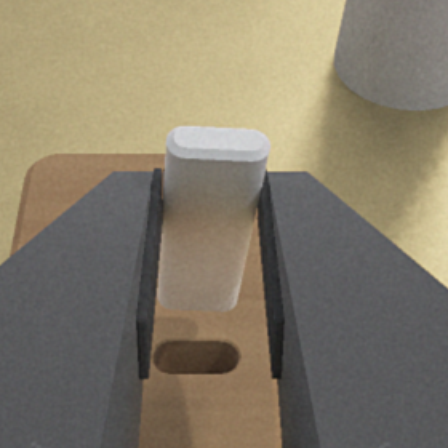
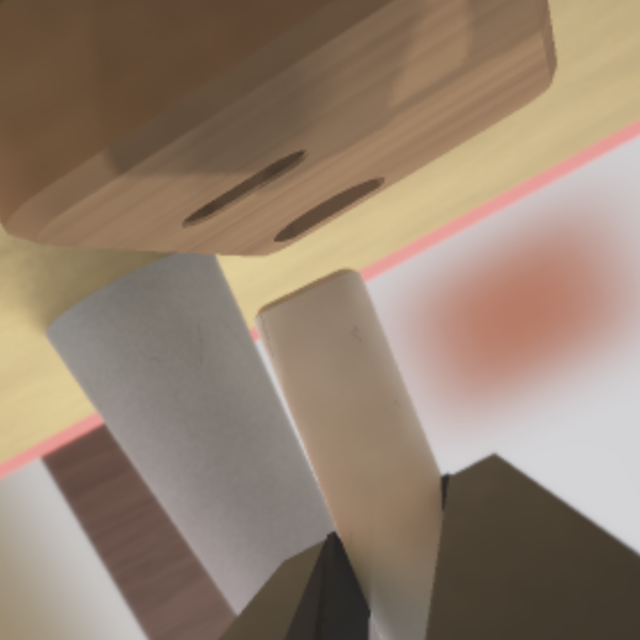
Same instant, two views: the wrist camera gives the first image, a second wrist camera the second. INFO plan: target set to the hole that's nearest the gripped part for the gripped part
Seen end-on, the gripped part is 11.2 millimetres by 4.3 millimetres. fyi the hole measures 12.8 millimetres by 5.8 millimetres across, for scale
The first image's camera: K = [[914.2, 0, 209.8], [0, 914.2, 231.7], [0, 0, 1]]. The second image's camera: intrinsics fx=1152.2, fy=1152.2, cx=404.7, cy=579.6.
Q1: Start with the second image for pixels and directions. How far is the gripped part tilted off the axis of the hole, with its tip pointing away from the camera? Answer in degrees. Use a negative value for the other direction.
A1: +9
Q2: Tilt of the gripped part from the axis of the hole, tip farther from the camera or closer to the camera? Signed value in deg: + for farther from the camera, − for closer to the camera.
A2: +9
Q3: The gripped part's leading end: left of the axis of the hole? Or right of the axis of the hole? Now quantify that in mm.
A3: 0.4 mm right
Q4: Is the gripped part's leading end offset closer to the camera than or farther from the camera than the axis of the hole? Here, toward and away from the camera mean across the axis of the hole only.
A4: farther
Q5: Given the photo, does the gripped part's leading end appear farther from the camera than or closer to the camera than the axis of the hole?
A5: farther
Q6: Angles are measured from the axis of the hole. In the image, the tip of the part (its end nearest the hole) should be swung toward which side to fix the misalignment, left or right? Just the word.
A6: left
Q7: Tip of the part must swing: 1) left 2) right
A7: 1
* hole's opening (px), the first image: (195, 356)
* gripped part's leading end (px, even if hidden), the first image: (197, 299)
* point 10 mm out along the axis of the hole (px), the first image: (195, 315)
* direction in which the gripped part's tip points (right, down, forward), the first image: [-0.07, 0.52, 0.85]
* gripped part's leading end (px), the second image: (304, 290)
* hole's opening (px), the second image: (245, 189)
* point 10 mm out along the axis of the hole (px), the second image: (299, 290)
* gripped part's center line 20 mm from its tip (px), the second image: (383, 489)
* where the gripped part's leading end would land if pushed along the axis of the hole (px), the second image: (252, 193)
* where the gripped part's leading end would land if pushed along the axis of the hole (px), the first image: (197, 339)
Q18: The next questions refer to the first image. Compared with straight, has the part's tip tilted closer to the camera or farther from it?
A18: Farther from the camera.
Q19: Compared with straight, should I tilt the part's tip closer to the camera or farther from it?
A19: Closer to the camera.
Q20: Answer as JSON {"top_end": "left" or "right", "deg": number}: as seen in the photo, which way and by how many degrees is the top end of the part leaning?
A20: {"top_end": "right", "deg": 4}
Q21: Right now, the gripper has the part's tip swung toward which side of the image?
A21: Left
